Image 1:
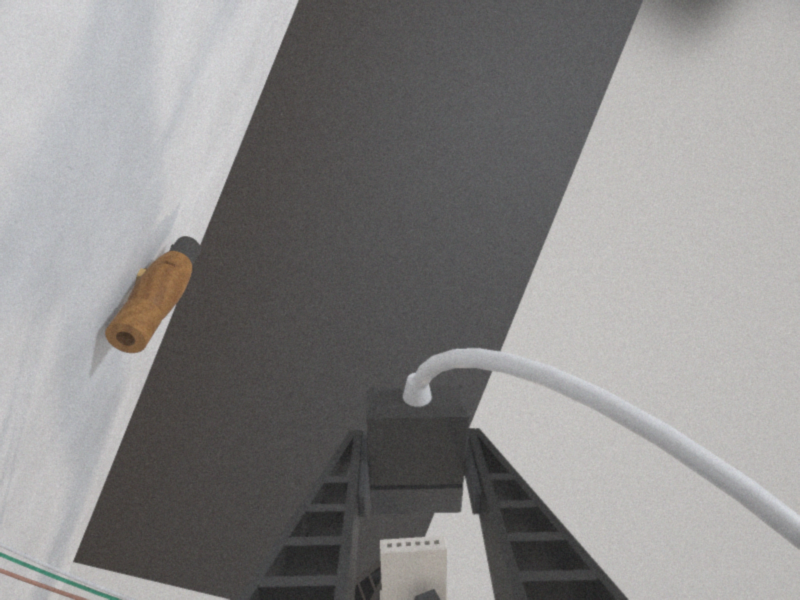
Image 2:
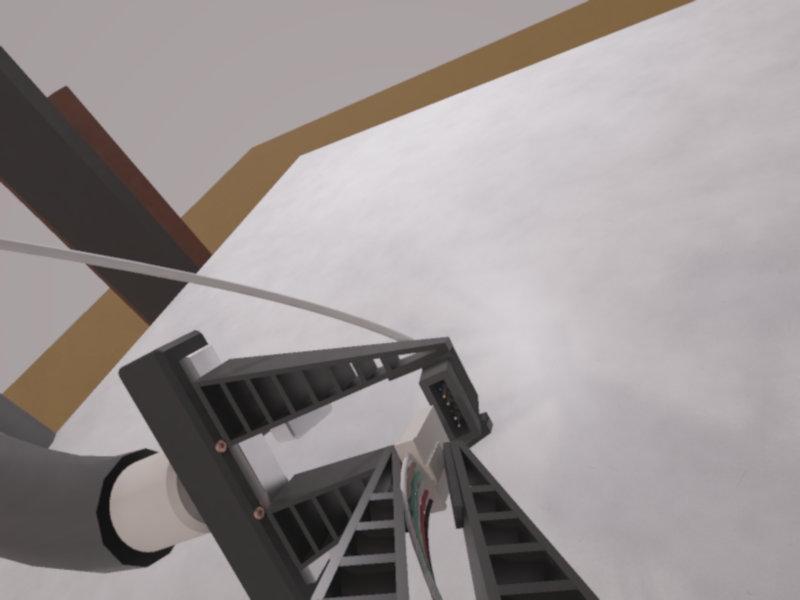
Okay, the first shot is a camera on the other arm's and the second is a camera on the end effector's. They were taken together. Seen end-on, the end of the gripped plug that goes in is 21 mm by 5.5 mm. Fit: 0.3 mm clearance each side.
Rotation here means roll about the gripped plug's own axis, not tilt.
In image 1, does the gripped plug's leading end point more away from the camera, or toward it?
Toward

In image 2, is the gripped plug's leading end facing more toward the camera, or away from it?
Away

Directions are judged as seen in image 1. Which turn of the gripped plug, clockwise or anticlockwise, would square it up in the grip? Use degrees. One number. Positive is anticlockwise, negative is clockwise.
22

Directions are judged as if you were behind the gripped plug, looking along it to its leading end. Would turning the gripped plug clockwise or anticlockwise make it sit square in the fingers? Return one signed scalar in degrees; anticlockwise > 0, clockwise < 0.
-22

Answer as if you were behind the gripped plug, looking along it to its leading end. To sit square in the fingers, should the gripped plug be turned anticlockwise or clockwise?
Clockwise
